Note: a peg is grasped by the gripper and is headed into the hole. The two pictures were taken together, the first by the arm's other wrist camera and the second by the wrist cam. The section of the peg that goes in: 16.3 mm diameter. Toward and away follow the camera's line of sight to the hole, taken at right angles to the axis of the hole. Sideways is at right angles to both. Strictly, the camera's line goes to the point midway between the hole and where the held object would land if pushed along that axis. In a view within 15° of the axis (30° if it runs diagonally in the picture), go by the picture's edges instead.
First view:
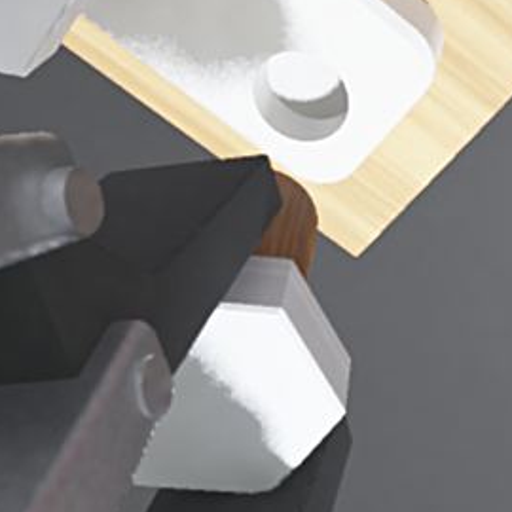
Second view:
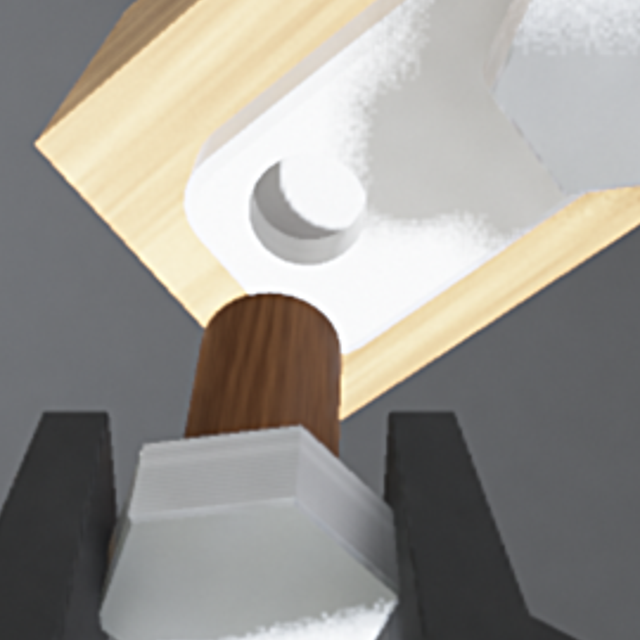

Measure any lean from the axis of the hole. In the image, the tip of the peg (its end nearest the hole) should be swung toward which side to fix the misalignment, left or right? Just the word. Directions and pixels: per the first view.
right
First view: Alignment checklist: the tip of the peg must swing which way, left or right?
right
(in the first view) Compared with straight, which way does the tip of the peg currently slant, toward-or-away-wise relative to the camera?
Away from the camera
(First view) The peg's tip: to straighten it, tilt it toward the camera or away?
Toward, by 5.3°.
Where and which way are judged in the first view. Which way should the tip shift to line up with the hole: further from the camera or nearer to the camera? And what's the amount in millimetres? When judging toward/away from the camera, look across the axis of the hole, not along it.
Nearer, 0.3 mm
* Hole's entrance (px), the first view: (301, 98)
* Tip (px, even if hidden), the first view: (259, 215)
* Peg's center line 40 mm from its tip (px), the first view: (204, 399)
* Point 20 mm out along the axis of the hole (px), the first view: (269, 151)
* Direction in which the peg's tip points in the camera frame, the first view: [-0.08, -0.51, 0.86]
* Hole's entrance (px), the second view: (306, 211)
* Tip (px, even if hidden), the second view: (272, 346)
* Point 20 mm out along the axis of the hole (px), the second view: (300, 271)
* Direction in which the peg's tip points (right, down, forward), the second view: [0.07, -0.65, 0.76]
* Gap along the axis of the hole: 35.6 mm
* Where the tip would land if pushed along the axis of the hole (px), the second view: (288, 226)
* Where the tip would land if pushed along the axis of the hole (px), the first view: (318, 110)
